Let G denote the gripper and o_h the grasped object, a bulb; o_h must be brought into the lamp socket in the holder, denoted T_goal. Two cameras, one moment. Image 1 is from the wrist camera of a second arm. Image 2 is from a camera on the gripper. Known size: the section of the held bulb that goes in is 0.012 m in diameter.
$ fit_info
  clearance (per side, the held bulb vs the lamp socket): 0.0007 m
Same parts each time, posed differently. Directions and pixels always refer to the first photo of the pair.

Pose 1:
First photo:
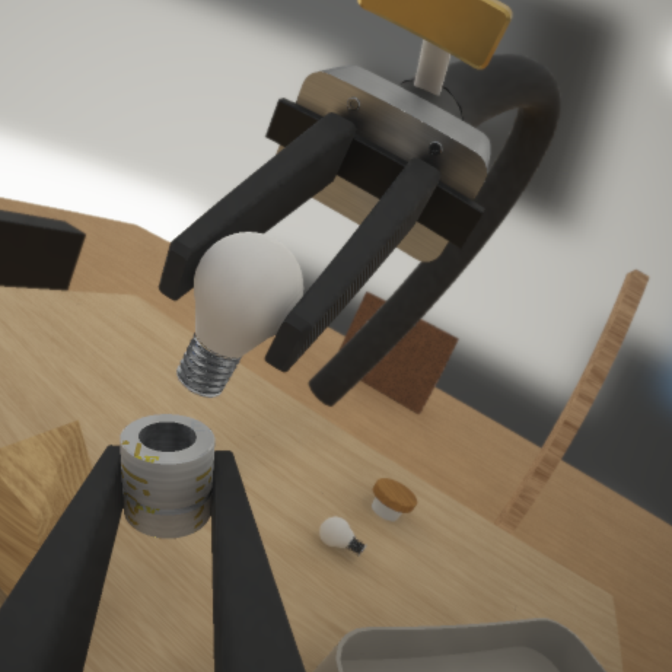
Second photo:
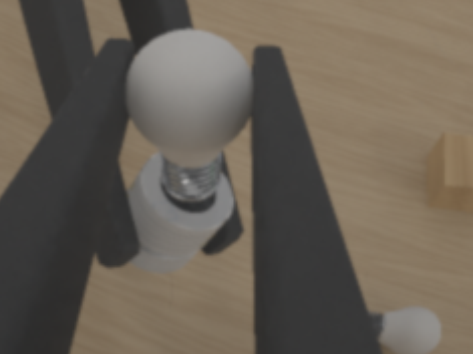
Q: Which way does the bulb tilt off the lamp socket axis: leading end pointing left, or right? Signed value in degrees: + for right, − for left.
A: -21.1

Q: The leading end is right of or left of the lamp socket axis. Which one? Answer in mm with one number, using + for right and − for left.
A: 6.9

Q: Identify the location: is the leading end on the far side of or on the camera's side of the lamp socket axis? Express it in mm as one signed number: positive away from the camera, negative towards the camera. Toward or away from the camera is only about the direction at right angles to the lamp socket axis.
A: 4.5

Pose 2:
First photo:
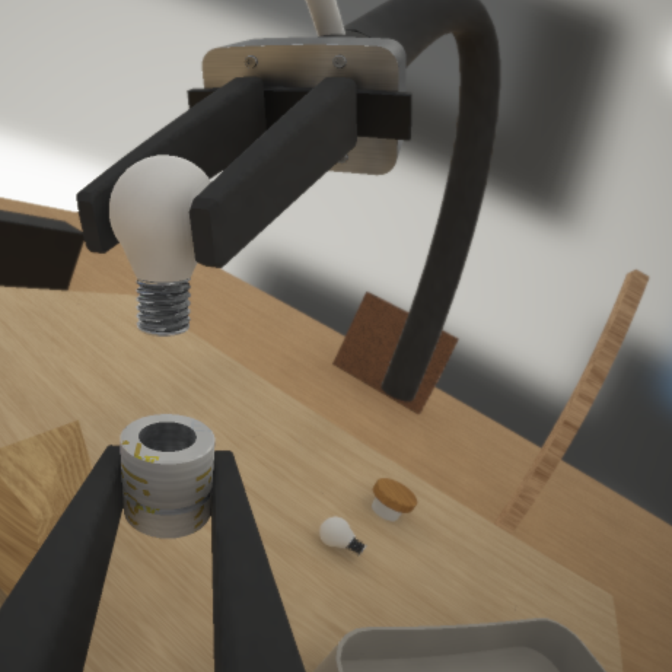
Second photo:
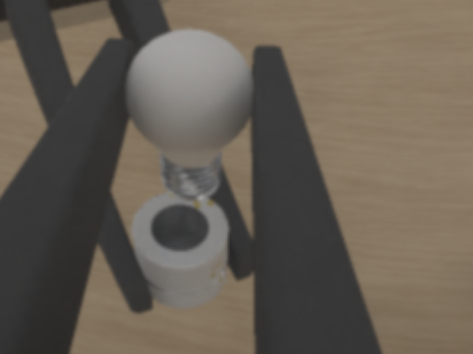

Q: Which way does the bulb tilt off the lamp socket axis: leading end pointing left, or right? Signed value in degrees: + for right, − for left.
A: 0.9

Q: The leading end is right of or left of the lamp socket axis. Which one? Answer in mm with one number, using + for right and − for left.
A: -1.1

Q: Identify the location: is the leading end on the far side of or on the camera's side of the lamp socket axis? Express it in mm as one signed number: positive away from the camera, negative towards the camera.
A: 4.7
